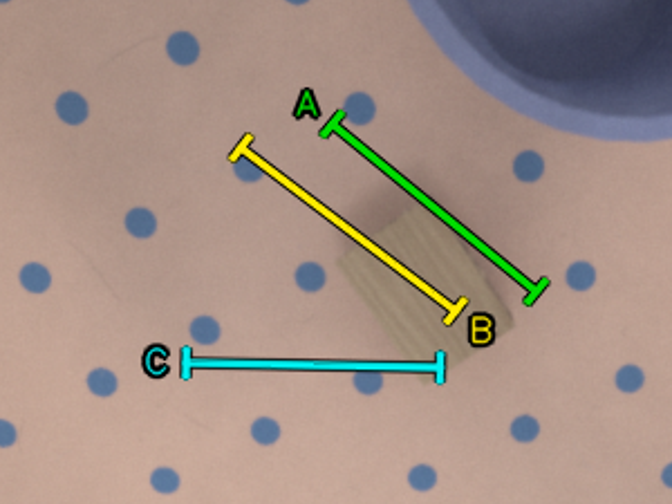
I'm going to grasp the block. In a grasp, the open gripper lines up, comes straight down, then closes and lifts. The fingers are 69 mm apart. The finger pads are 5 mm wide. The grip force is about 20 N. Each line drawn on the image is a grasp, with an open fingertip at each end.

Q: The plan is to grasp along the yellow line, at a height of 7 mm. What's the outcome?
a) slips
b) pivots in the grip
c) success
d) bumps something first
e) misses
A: d
